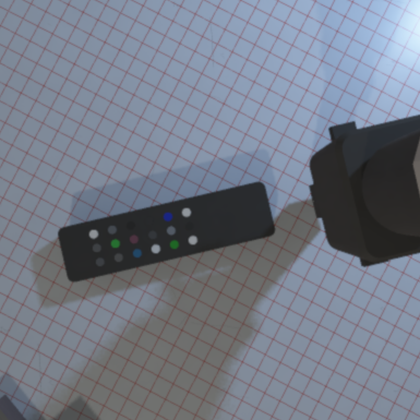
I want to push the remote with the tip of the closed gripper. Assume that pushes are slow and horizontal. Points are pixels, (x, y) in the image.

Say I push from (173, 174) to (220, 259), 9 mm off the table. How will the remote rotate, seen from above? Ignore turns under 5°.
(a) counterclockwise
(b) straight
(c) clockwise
c

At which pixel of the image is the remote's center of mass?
(168, 231)

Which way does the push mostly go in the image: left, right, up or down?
down
